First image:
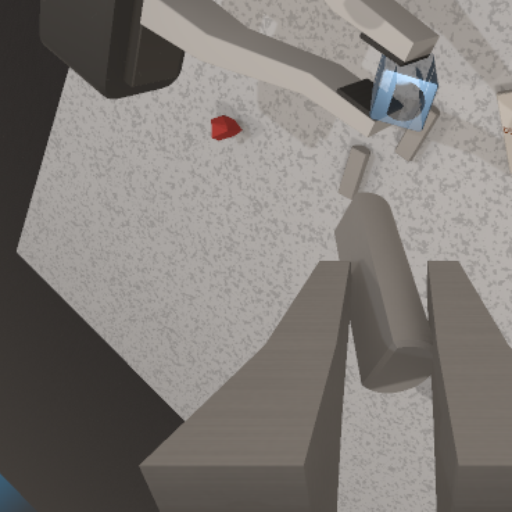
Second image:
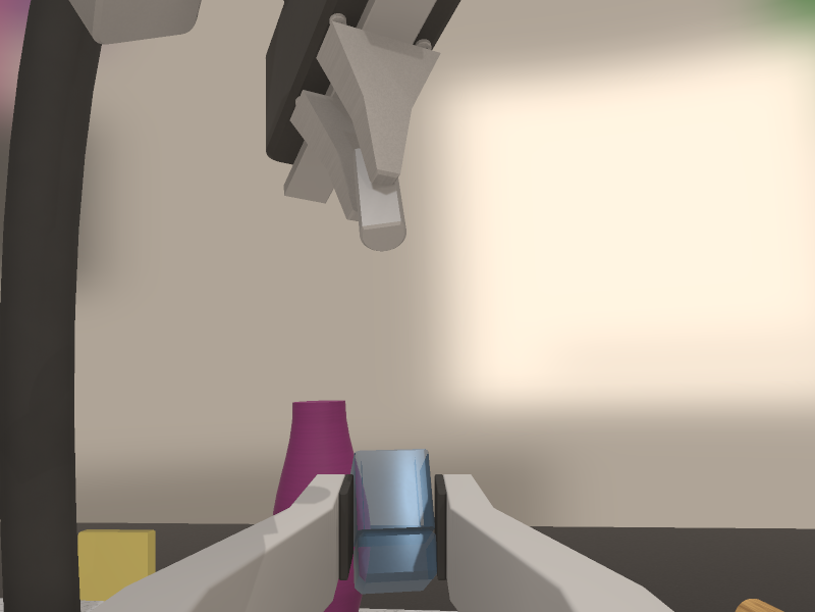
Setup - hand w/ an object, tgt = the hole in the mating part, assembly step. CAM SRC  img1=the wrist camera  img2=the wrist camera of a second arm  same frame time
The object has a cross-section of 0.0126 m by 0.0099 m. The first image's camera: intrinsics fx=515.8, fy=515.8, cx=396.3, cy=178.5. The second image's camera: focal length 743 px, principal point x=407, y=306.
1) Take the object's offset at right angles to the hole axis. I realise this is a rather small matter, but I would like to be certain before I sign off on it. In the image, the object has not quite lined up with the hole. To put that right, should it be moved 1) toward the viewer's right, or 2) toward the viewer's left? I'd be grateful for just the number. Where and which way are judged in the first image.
1
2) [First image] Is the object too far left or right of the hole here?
left
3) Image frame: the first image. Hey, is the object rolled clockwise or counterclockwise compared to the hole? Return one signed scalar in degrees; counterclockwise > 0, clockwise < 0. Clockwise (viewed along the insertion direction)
-11
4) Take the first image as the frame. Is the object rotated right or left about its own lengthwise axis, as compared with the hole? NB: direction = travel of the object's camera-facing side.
right
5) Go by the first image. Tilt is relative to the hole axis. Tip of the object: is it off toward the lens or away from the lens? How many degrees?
Toward the lens, 3°
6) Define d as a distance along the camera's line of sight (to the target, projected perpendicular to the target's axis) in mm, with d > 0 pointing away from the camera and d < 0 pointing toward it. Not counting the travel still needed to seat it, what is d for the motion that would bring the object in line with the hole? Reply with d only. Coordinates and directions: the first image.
1
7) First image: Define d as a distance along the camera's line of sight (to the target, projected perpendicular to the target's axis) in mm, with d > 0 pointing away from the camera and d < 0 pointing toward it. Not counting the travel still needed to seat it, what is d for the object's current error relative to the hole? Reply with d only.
-1
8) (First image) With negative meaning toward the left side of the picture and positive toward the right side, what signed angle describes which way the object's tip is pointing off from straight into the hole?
-13°
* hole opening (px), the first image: x=403, y=101
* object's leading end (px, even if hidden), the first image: x=360, y=215
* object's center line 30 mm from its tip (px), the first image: x=390, y=335
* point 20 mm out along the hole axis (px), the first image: x=403, y=132
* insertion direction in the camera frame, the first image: [0.01, -0.54, 0.84]
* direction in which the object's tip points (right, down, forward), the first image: [-0.21, -0.58, 0.79]
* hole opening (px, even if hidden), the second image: x=388, y=461
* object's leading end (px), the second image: x=383, y=235
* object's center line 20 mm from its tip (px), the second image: x=377, y=188
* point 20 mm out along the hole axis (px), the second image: x=383, y=383
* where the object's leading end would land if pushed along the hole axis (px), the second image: x=397, y=448
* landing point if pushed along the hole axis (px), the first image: x=373, y=97
